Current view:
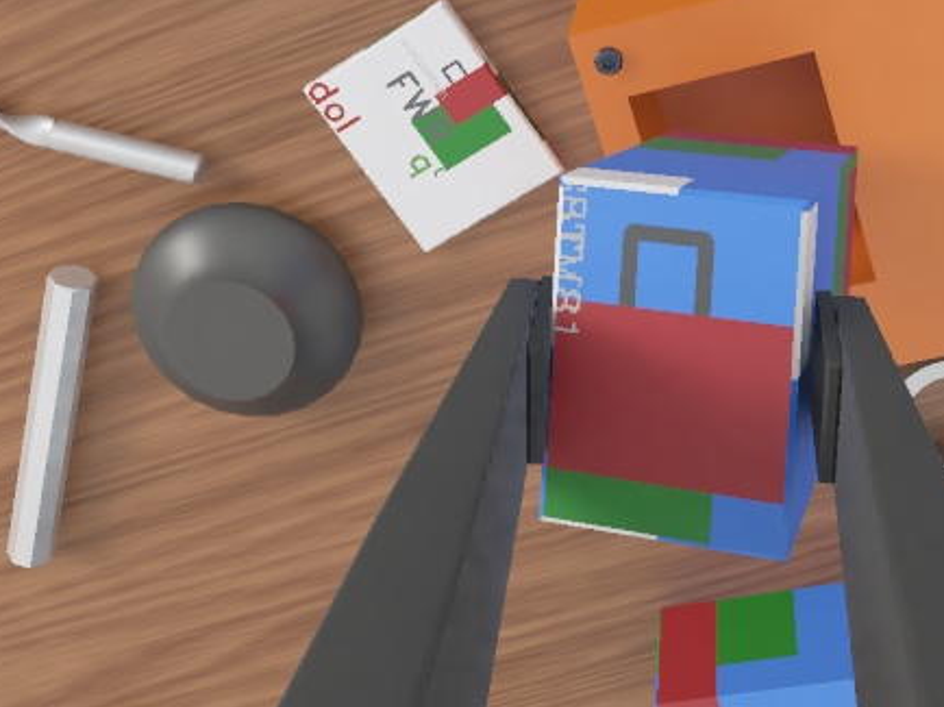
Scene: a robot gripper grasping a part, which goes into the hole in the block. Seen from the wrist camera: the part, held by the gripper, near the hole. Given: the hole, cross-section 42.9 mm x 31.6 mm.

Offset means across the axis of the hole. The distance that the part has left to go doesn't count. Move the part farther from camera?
No

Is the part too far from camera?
Yes

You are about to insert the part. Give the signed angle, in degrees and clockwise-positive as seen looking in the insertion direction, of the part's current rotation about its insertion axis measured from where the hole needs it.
+17°

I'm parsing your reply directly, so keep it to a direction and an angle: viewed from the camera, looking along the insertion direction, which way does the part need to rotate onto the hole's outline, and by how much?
counterclockwise 17°

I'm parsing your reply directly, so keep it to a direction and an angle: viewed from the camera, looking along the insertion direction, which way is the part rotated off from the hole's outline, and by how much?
clockwise 17°

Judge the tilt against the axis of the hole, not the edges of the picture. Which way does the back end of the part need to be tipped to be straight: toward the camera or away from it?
The back end needs to be tipped away from the camera.

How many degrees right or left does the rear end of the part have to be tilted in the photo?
9° right.

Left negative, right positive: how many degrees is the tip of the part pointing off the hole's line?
9°

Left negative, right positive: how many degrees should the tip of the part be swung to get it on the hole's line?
-9°
